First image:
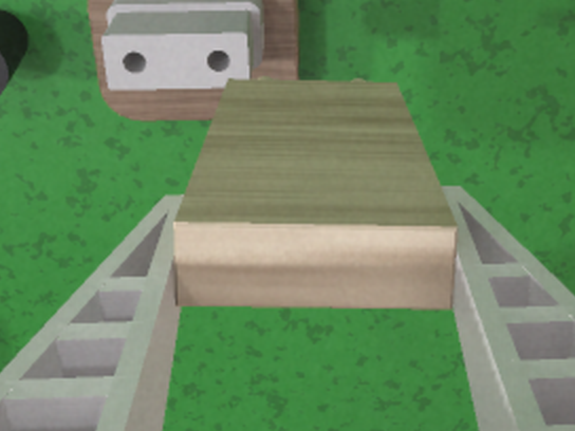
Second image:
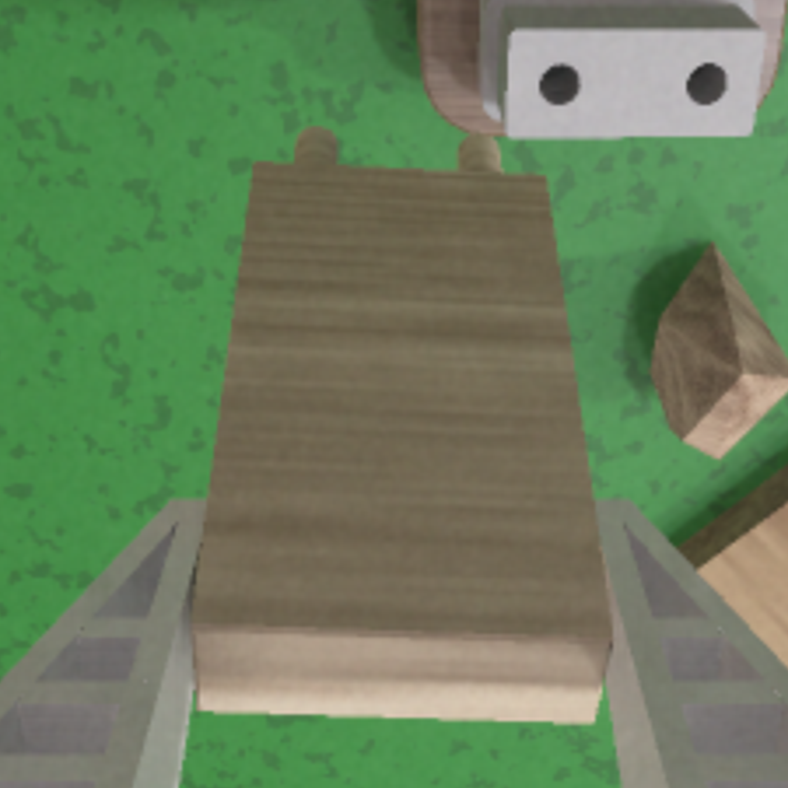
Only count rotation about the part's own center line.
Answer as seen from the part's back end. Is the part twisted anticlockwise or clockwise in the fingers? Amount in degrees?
Clockwise, 3 degrees
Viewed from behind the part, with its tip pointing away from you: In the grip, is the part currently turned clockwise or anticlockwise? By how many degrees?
Clockwise, 3 degrees
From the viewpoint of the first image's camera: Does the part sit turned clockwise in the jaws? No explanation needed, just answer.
Yes
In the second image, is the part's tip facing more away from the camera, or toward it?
Away
